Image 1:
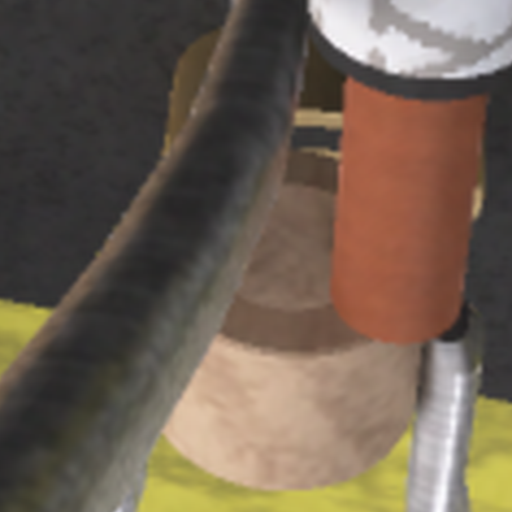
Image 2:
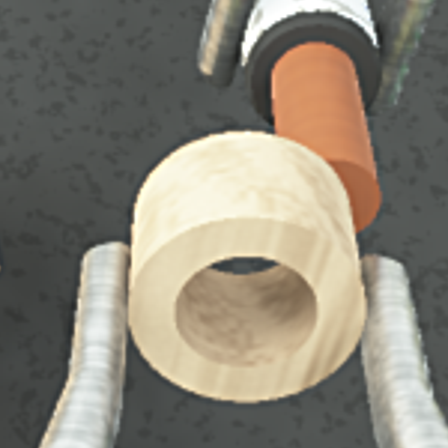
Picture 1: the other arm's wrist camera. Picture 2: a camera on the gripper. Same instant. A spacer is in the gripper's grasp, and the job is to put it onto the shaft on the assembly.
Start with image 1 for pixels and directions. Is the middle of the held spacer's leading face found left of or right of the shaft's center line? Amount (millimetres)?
Left, 7.7 mm
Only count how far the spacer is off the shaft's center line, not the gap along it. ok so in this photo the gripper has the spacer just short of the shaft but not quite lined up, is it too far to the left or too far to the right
too far to the left
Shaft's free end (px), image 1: (395, 293)
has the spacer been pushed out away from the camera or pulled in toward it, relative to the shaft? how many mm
pushed out away from the camera, 3.8 mm
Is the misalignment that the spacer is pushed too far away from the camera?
Yes
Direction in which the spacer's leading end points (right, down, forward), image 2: [0.07, -0.57, 0.82]
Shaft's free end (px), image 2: (331, 200)
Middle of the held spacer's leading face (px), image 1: (288, 244)
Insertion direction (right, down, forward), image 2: [0.07, -0.57, 0.82]
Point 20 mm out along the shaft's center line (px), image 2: (352, 341)
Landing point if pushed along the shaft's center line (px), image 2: (241, 221)
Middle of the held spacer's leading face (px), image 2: (241, 222)
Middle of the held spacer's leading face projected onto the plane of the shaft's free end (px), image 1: (288, 242)
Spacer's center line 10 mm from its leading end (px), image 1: (282, 343)
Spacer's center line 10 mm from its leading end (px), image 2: (244, 288)
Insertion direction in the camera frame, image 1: [0.02, -0.86, -0.52]
